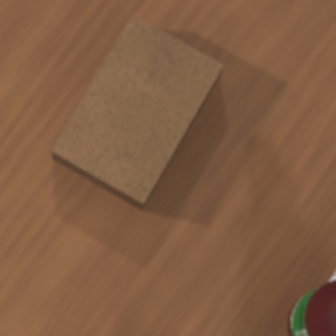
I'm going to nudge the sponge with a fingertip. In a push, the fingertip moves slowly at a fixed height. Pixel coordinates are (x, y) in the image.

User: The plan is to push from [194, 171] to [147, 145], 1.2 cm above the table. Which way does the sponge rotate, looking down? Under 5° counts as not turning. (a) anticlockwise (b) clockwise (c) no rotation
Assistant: b
